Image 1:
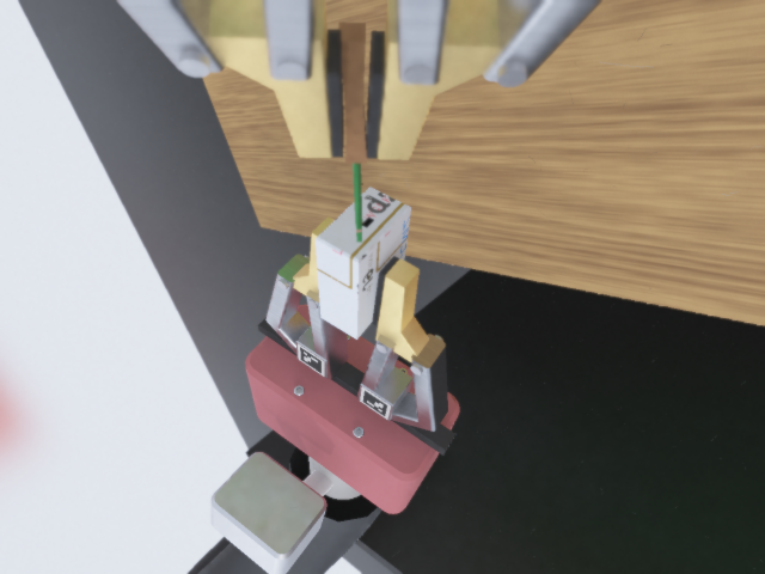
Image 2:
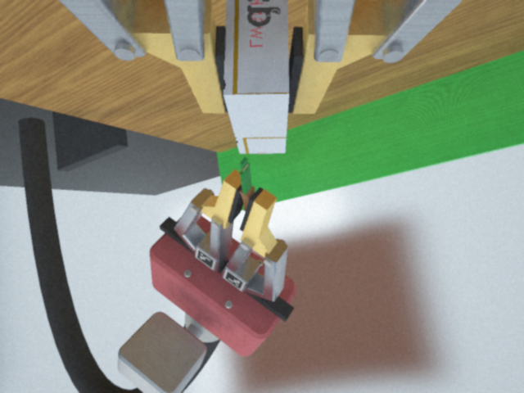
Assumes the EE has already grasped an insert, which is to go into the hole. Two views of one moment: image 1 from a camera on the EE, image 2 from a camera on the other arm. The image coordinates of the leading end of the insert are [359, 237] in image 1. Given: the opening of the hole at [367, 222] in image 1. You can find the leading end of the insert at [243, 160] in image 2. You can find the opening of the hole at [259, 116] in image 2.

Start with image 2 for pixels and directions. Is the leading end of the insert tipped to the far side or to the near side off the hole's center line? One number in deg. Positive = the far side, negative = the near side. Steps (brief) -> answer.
Leading end at [243, 160]
30 mm back along its center line: [247, 188]
If it were straight, that would be at [249, 181]
The difference has a component of 6.1 px to the near side
At about 2.09 px/mm, that's 6.1 / 2.09 = 2.9 mm
Its tail end leans asin(2.9 / 30) = 6° that way, so its leading end points to the far side
Answer: 6
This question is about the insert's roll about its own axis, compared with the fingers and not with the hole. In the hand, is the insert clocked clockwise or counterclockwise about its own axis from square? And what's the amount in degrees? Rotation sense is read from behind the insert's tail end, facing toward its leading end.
0 deg
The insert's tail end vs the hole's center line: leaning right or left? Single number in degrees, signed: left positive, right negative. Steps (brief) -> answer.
Leading end at [243, 160]
30 mm back along its center line: [247, 188]
If it were straight, that would be at [249, 181]
The difference has a component of 2.8 px left
At about 2.17 px/mm, that's 2.8 / 2.17 = 1.3 mm
Its tail end leans asin(1.3 / 30) = 2° that way, so its leading end points right
Answer: 2
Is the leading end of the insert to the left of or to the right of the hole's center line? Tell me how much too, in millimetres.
left, 8.8 mm
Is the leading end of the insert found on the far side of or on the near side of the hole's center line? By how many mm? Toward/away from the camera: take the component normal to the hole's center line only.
near side, 12.7 mm
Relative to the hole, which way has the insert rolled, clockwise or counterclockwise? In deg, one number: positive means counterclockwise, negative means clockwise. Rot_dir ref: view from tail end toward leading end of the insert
35
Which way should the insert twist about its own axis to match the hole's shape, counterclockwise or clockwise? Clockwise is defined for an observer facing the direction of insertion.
clockwise
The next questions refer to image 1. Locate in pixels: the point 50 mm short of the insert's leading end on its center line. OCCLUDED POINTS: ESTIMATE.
[354, 87]
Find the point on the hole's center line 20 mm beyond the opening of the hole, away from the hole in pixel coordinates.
[369, 172]
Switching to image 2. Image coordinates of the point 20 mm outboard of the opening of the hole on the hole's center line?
[261, 137]
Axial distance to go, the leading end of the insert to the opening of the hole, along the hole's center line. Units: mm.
9.4 mm
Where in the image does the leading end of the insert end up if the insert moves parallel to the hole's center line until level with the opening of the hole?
[241, 152]
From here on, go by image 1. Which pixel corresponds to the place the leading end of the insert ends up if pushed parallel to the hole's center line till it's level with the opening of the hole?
[358, 259]
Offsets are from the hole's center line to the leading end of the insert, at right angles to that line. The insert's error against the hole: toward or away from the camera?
Toward
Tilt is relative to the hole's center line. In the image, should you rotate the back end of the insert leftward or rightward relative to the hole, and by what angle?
Rightward, 2°
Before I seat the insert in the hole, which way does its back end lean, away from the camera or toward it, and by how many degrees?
Toward the camera, by 6 degrees.
